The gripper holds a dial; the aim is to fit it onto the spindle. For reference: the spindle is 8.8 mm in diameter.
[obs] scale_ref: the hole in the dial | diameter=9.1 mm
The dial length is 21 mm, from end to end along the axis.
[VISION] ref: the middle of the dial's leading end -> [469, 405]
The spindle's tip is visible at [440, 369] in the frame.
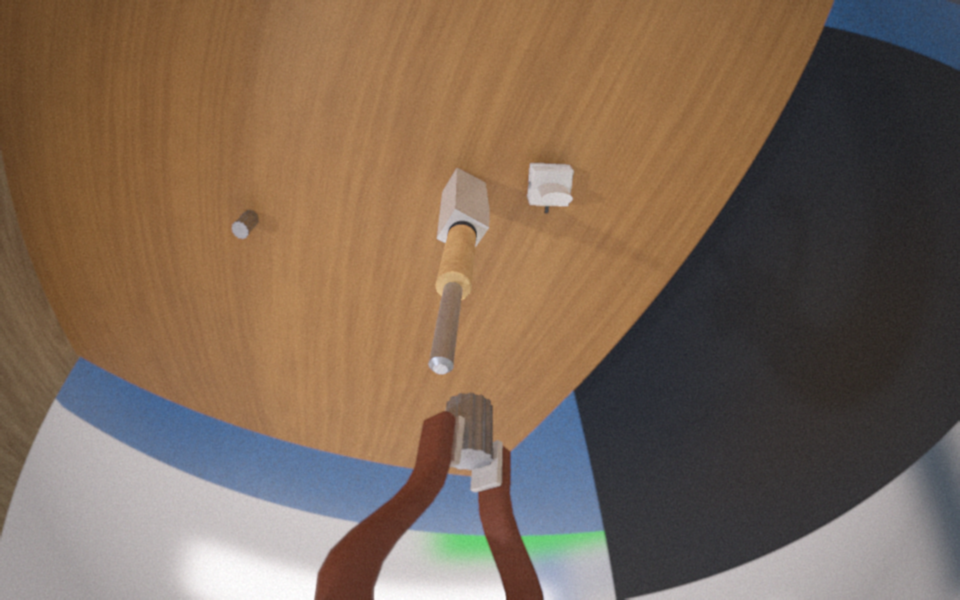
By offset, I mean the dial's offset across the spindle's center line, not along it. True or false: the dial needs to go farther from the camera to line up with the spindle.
False

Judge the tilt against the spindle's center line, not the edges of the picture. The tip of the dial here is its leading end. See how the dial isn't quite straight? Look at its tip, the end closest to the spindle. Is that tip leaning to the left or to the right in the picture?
Left

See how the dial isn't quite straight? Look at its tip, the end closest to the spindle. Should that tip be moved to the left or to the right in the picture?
Right

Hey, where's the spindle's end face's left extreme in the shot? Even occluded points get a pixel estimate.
[433, 368]

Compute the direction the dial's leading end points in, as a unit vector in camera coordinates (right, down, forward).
[0.01, -0.63, 0.77]

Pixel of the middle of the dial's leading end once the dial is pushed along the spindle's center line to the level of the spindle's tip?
[470, 388]

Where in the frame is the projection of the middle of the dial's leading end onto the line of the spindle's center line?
[437, 387]

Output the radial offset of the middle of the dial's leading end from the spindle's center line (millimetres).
14.6 mm
